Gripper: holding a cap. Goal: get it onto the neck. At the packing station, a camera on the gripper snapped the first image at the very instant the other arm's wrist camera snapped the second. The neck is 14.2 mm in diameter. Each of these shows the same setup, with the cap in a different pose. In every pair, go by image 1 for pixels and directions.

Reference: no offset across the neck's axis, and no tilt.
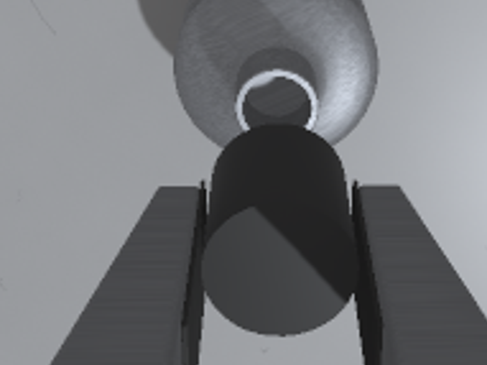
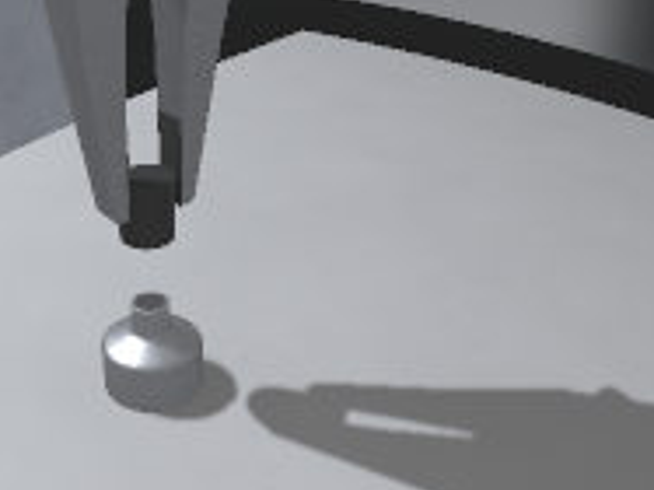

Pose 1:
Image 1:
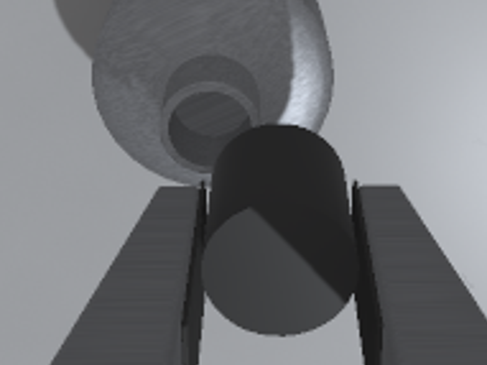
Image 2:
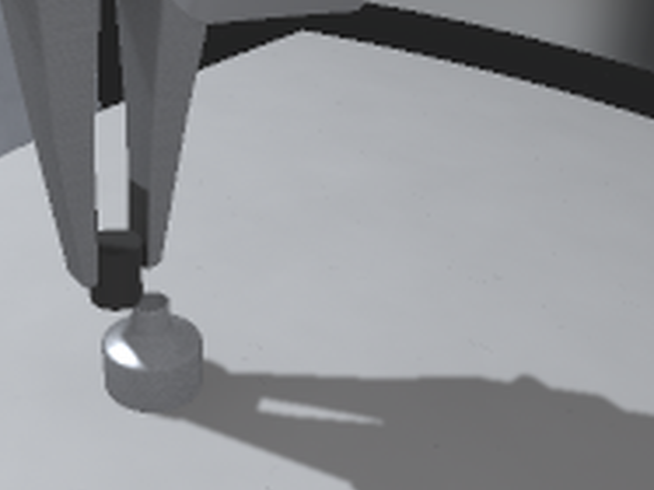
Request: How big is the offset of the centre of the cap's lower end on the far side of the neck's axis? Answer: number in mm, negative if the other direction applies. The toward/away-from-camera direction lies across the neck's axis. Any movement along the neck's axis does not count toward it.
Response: 8
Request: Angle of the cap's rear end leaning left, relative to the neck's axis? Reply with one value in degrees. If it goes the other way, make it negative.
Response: 1
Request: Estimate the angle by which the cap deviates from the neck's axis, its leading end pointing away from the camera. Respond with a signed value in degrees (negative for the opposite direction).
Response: 1
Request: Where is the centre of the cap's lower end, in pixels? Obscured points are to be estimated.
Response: (278, 183)
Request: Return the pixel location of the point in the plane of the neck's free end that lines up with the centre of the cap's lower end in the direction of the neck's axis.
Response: (278, 178)

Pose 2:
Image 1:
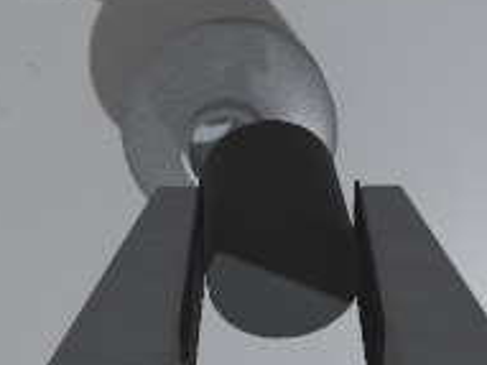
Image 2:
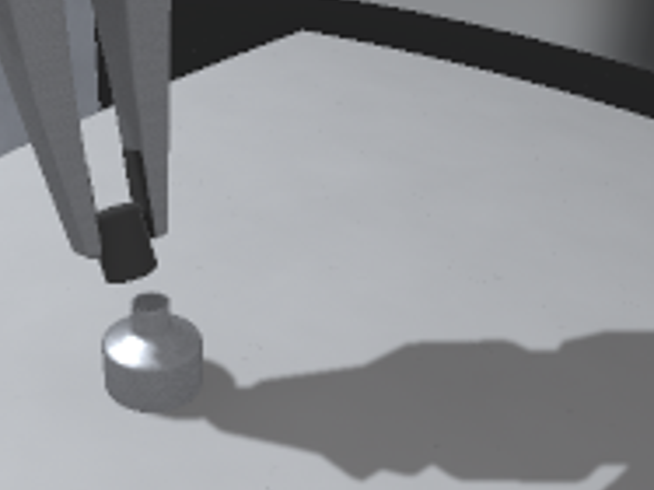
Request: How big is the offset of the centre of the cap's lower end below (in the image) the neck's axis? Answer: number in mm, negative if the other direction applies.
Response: 0
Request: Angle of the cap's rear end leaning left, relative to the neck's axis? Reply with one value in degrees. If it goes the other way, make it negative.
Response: -5
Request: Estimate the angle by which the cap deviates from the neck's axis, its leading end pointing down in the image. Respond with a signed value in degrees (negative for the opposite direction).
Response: -19
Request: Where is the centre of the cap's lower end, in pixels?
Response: (268, 177)
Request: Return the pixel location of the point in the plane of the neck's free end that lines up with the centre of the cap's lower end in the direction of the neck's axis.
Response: (268, 156)

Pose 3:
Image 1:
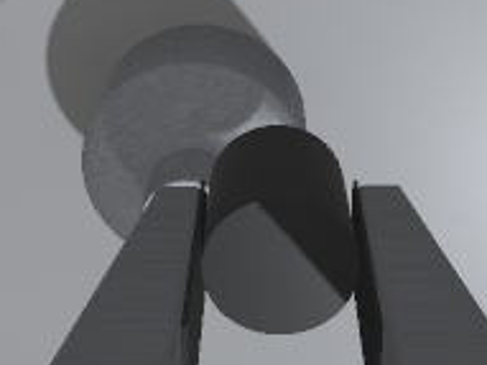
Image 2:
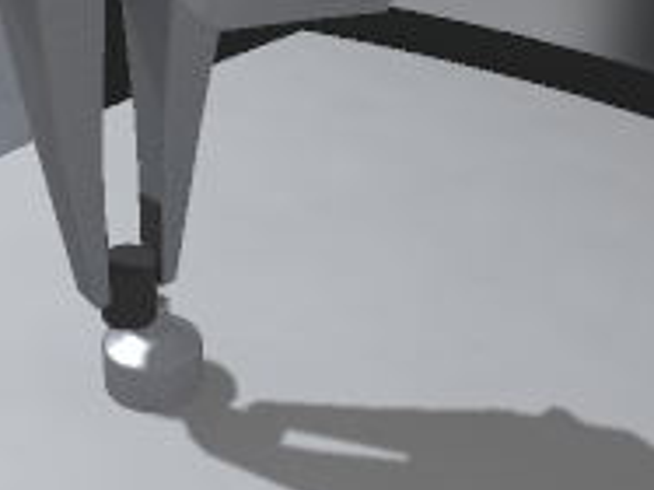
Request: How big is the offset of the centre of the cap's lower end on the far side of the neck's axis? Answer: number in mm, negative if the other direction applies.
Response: -9
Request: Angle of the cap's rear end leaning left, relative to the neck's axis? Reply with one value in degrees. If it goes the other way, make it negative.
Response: -1
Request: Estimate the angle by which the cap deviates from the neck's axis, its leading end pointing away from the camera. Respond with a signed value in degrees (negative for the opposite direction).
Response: 2
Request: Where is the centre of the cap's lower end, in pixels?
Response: (276, 186)
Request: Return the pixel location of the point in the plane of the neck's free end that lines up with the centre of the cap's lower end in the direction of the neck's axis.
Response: (276, 173)

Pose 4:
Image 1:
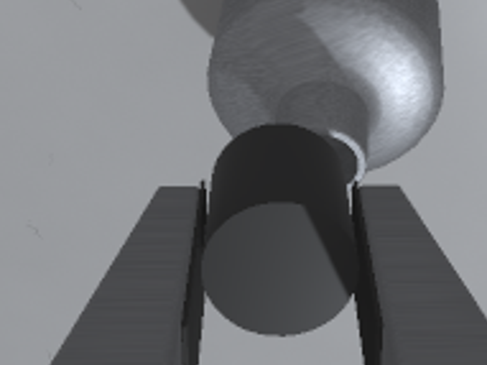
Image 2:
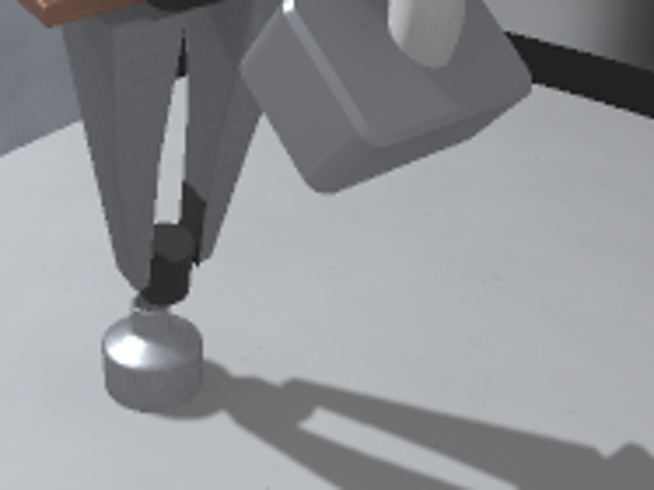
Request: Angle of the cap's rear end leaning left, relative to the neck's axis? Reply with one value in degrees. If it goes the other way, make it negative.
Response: -4
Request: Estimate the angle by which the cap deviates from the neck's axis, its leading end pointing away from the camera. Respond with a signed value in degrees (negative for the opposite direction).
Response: 17
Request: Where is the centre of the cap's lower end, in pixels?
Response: (278, 183)
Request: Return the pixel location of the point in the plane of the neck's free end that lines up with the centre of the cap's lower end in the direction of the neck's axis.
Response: (281, 161)

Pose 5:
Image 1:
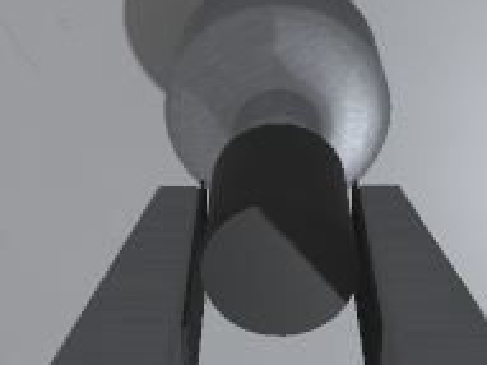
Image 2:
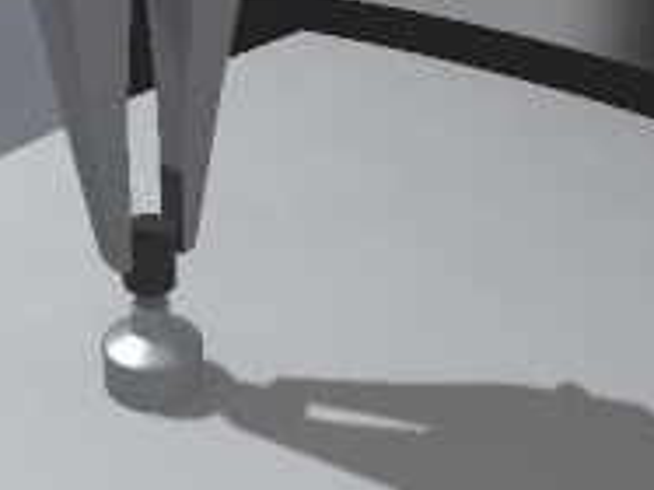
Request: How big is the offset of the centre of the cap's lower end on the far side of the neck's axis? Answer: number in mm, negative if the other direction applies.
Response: 0
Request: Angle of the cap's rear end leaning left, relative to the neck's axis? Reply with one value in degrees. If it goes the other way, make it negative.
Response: 0
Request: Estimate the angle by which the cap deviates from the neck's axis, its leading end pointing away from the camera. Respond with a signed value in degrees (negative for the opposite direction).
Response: 0
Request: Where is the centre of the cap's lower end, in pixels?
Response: (278, 183)
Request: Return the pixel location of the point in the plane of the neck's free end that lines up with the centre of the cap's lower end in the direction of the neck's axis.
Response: (278, 158)
